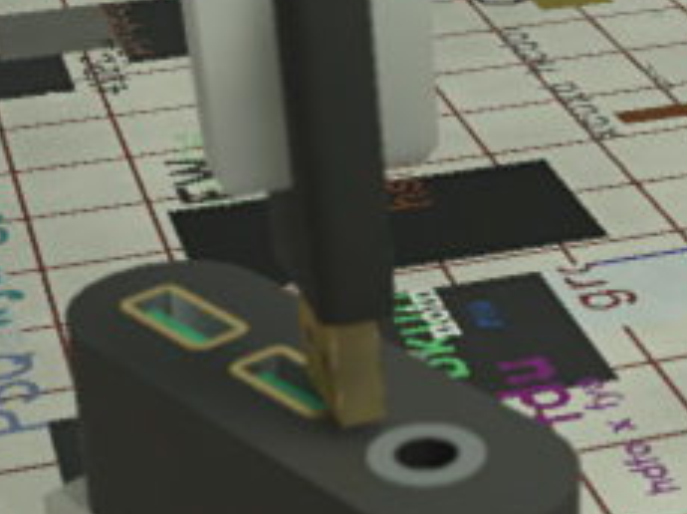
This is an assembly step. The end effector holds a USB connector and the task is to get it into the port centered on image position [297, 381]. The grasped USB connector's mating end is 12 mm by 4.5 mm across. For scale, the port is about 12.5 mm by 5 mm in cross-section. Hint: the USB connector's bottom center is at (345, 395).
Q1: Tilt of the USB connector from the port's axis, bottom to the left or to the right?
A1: Right

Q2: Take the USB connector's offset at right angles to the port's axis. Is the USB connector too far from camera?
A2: No

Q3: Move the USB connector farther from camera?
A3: Yes

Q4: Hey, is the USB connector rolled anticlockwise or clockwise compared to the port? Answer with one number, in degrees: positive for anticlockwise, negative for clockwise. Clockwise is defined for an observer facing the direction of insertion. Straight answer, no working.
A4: -22

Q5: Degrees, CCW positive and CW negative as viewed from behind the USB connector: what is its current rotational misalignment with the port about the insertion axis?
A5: -22°

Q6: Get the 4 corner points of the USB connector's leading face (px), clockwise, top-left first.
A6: (305, 371), (349, 361), (387, 419), (340, 430)

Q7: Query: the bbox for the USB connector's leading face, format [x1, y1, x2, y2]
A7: [305, 361, 387, 430]

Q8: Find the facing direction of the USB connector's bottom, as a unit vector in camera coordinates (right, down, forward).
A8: [0.04, 0.87, 0.48]

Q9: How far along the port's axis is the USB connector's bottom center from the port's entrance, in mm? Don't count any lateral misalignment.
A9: 1.6 mm

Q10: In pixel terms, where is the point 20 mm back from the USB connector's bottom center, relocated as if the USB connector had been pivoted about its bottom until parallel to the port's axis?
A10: (334, 203)

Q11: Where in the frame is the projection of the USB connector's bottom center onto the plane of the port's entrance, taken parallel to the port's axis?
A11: (346, 409)
